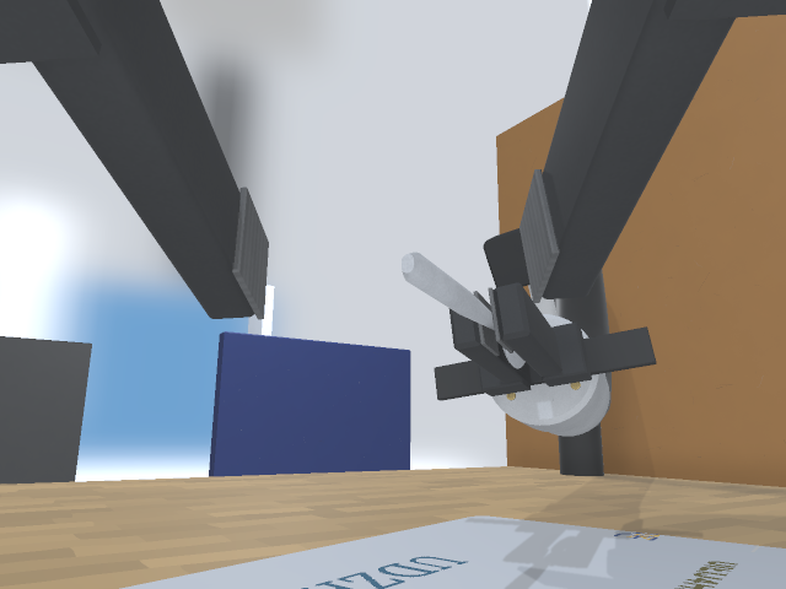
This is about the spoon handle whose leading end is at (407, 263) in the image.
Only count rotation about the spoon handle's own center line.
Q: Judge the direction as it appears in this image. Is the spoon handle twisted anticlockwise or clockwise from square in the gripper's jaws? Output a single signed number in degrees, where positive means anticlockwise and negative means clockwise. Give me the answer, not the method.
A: -8
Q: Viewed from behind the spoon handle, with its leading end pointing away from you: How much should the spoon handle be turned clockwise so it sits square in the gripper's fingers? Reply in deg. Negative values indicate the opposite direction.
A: 8
